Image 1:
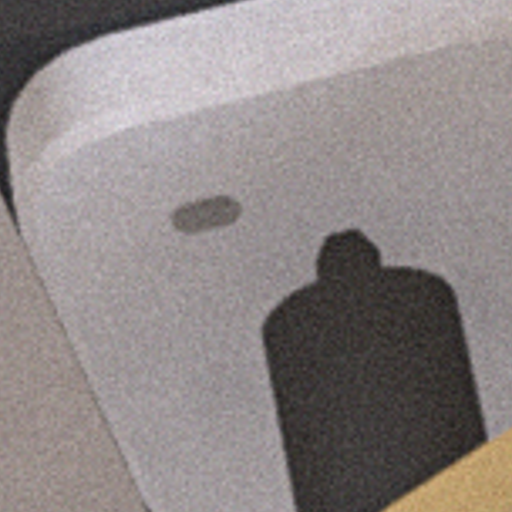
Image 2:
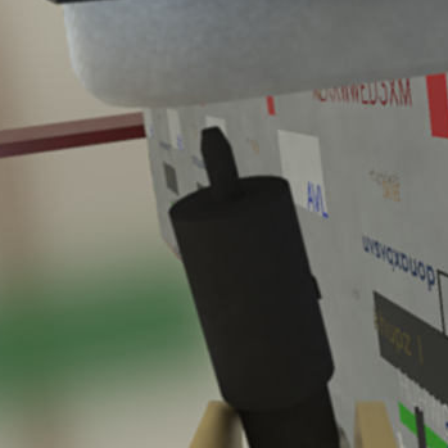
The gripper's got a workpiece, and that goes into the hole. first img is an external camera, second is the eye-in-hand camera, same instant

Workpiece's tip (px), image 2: (210, 129)
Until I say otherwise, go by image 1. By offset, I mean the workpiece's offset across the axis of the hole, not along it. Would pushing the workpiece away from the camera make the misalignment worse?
No
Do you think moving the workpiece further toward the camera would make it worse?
Yes
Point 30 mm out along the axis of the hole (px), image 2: (216, 311)
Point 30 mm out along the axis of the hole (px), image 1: (254, 504)
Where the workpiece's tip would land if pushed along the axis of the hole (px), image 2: (204, 74)
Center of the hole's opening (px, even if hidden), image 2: (186, 67)
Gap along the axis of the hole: 6 mm
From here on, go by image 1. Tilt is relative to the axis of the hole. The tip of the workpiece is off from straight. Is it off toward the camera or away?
toward
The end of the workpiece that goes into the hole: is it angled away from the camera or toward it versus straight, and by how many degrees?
Toward the camera, 8°
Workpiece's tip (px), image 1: (343, 237)
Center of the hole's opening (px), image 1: (206, 214)
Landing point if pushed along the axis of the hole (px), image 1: (332, 184)
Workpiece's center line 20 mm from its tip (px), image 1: (387, 450)
